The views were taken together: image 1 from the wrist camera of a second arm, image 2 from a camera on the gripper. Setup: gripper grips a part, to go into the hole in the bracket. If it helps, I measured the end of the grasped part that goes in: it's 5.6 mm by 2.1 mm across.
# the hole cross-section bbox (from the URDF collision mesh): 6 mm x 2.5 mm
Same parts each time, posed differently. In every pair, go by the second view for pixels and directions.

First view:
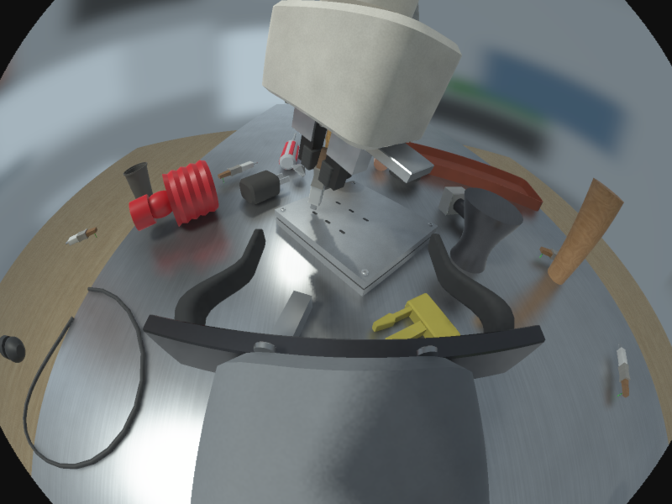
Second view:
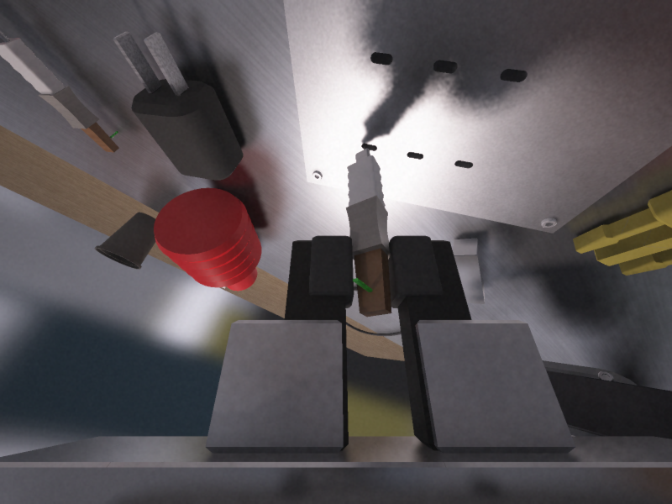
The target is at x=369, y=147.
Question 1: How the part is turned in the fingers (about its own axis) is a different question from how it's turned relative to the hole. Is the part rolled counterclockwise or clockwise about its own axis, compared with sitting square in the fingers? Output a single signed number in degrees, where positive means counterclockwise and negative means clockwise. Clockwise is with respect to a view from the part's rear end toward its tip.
31
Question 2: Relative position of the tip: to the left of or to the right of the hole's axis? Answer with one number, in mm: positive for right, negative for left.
-2
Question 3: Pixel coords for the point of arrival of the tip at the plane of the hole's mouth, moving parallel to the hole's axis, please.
x=364, y=146
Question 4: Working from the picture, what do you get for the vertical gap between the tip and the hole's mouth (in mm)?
3

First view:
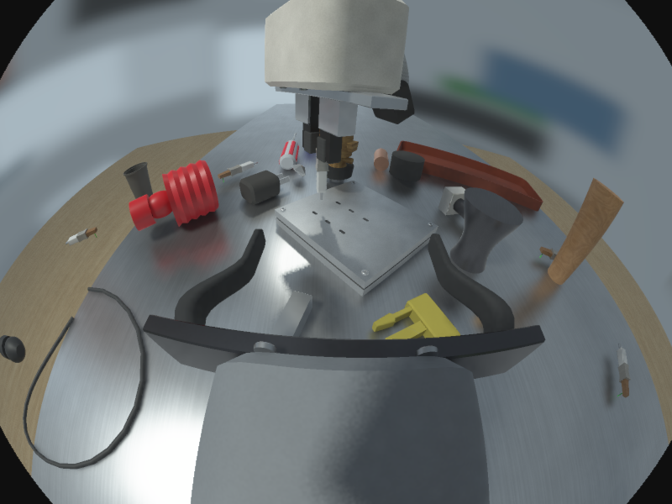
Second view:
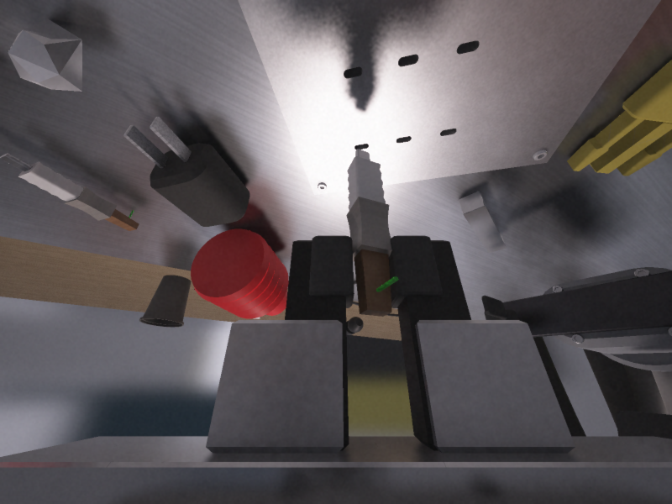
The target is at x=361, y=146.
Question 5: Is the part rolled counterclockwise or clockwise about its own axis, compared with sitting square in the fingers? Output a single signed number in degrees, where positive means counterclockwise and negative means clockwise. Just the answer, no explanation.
-20
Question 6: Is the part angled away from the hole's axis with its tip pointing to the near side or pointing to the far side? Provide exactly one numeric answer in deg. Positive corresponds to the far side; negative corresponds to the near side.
0
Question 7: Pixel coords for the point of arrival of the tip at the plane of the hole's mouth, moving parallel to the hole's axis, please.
x=360, y=132
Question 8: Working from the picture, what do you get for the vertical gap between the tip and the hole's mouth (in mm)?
12

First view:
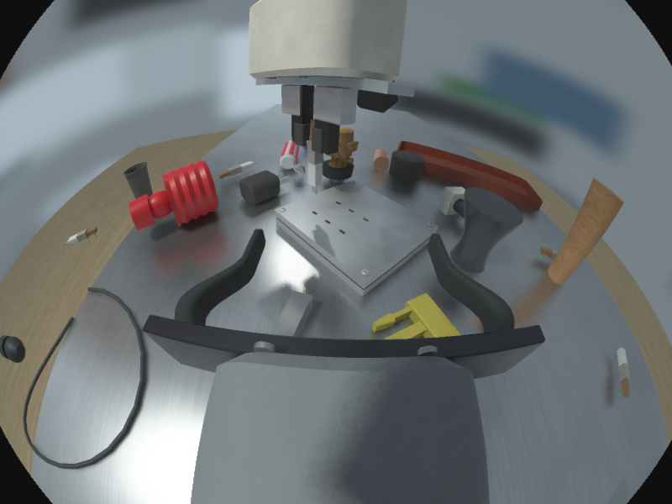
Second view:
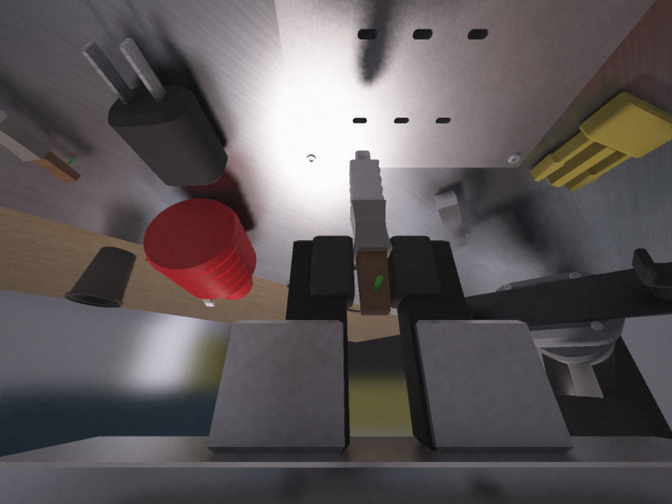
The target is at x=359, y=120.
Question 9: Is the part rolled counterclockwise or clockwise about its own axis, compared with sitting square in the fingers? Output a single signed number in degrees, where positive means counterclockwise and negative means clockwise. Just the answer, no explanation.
0
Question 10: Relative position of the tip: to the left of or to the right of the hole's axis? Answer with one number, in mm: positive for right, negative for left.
0
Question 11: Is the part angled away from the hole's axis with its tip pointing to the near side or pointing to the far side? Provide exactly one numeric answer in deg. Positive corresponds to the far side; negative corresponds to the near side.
0
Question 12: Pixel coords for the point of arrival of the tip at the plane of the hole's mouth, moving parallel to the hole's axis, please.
x=359, y=120
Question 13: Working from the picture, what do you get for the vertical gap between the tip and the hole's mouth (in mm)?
19

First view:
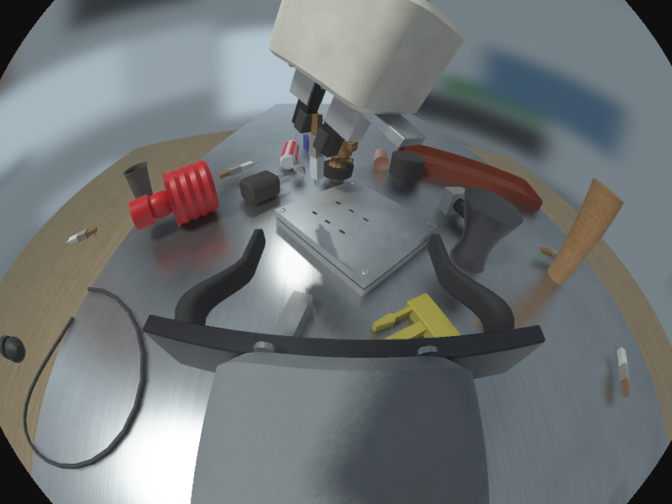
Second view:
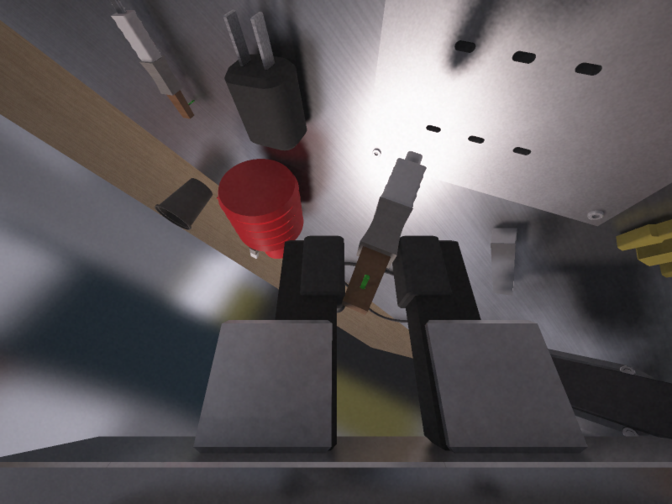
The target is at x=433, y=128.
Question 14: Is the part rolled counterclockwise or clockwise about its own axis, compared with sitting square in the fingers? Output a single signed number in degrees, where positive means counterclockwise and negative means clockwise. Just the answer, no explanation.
-2
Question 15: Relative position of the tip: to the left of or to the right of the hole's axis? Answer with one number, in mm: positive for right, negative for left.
-3
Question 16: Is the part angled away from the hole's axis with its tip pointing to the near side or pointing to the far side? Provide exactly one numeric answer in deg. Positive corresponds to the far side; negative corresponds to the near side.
-1
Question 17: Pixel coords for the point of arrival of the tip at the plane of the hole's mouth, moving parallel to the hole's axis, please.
x=430, y=117
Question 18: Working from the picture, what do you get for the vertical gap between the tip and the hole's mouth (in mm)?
23
